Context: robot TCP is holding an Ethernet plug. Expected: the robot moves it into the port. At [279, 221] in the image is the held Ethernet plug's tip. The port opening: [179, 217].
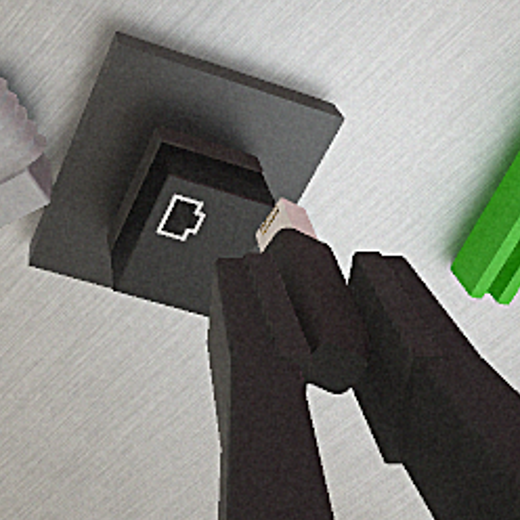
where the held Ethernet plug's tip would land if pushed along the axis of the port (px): [248, 150]

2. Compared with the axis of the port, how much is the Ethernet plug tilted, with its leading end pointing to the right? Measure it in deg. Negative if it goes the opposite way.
2.8

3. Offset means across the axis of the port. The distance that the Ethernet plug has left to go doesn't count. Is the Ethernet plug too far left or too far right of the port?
right

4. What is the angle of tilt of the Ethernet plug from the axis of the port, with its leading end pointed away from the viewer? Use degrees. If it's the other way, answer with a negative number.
3.6

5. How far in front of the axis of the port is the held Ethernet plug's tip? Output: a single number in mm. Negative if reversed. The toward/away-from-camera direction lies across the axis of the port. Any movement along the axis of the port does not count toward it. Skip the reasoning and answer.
14.9

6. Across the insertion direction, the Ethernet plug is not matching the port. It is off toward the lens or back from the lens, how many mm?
Toward the lens, 14.9 mm.
